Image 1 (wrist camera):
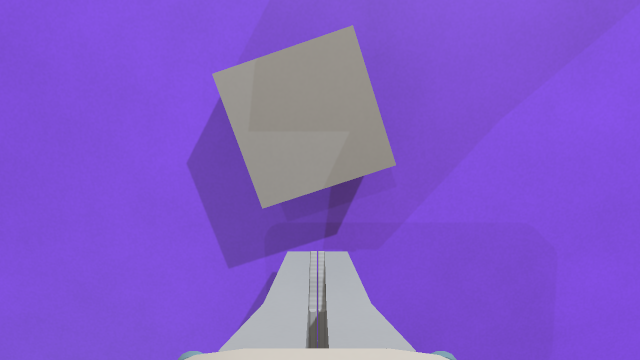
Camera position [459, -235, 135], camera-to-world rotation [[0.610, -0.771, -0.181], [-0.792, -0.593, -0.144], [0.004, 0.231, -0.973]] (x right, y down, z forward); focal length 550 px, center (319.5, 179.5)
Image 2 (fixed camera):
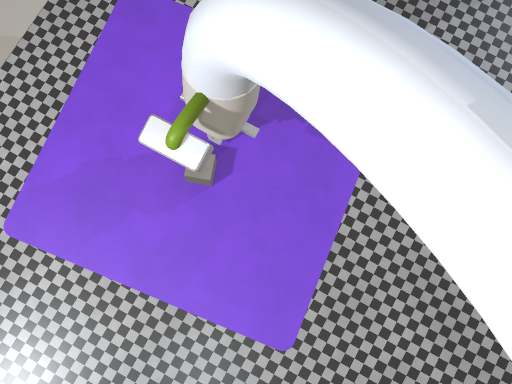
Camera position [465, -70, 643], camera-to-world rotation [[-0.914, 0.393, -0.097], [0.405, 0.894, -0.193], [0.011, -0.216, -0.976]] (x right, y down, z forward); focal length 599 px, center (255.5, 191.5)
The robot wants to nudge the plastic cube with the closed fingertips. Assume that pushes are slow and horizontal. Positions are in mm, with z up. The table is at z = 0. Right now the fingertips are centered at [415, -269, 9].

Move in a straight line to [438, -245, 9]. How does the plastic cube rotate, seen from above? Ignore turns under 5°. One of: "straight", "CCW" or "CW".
CW
